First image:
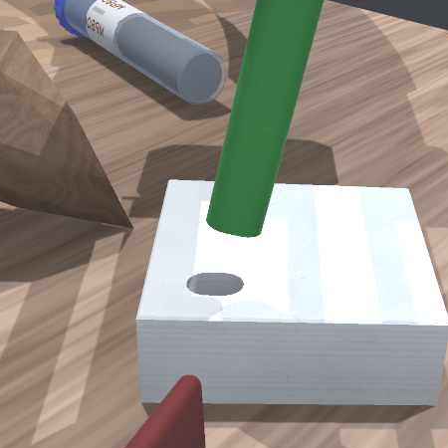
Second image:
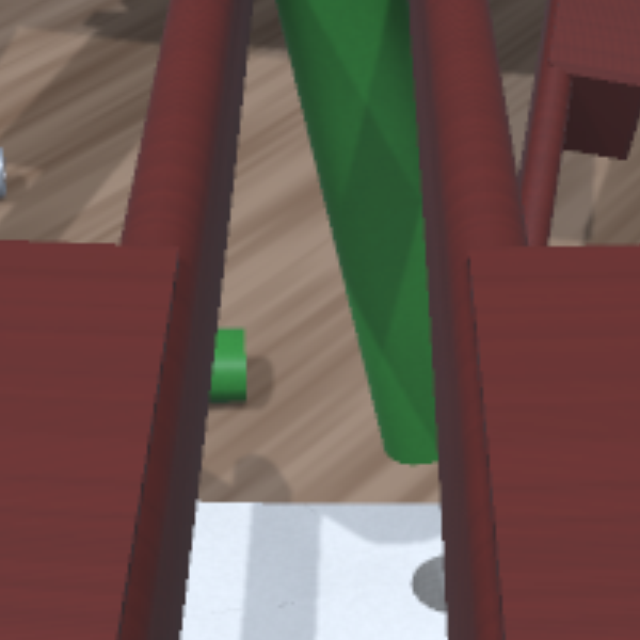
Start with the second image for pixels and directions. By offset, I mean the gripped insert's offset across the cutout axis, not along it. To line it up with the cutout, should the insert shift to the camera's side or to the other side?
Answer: the camera's side
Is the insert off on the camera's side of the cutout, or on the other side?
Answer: the other side
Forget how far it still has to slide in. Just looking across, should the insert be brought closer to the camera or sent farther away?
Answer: closer
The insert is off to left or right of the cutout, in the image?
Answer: Left
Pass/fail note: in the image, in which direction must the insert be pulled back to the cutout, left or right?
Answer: Right
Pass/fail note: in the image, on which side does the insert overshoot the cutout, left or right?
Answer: Left
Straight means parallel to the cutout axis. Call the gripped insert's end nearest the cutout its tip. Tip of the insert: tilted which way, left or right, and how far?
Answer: 11.7° to the right
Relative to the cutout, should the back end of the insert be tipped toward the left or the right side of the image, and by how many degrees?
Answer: Toward the right side, 11.7 degrees
